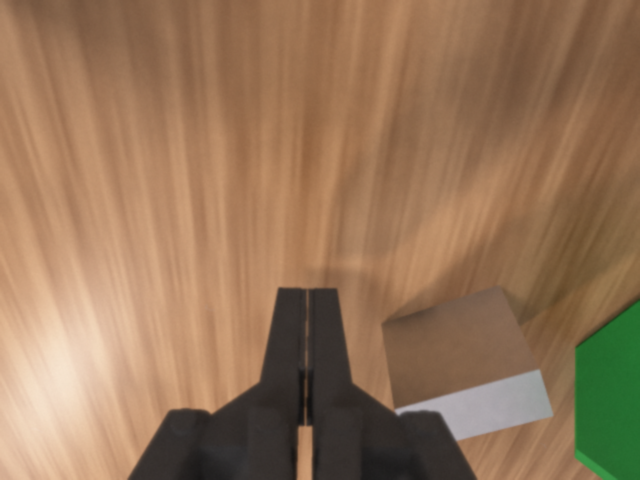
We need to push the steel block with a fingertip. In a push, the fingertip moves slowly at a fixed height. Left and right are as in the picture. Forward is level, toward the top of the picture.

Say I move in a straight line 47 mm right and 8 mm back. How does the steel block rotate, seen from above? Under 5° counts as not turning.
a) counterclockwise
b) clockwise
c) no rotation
b

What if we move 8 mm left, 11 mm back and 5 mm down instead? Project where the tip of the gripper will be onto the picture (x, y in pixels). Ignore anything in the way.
(278, 332)
